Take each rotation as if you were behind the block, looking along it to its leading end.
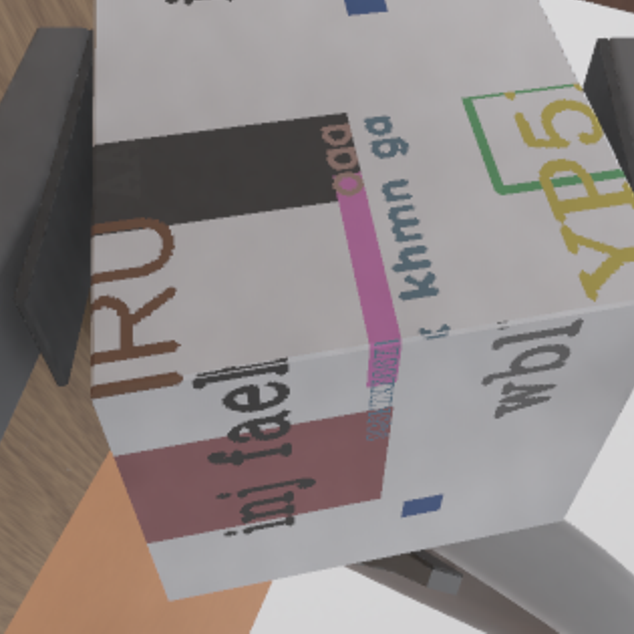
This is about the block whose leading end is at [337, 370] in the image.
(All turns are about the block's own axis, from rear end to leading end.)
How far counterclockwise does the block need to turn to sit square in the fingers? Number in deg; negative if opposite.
-11
